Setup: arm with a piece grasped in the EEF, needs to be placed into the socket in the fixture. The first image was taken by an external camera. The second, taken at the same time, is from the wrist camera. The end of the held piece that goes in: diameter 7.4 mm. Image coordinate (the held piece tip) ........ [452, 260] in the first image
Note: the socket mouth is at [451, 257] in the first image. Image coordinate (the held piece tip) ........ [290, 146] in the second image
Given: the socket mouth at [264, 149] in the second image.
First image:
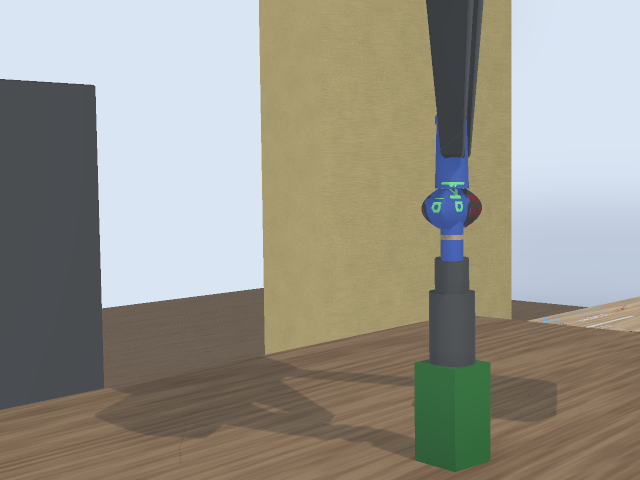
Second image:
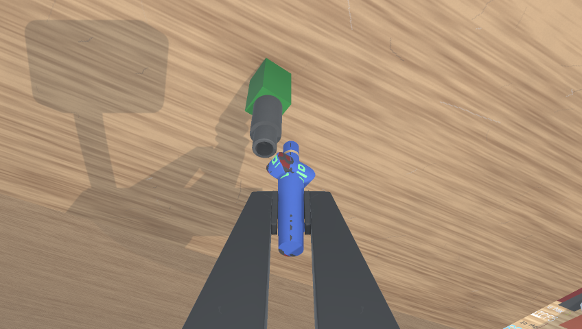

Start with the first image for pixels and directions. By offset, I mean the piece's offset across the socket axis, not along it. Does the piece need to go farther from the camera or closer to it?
Farther from the camera, by 12.6 mm.
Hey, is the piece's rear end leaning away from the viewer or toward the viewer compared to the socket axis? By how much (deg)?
0°
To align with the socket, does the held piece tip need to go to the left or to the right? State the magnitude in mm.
left, 0.1 mm
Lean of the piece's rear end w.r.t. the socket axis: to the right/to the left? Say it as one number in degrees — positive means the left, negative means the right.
0
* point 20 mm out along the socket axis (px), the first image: [451, 199]
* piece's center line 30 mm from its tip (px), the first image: [451, 169]
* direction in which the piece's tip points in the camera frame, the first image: [0.01, 1.00, 0.07]
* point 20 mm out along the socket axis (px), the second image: [261, 177]
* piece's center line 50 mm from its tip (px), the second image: [290, 230]
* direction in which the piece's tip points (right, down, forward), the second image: [0.00, -0.65, 0.76]
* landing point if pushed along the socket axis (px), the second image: [290, 146]
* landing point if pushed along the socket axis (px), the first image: [452, 260]
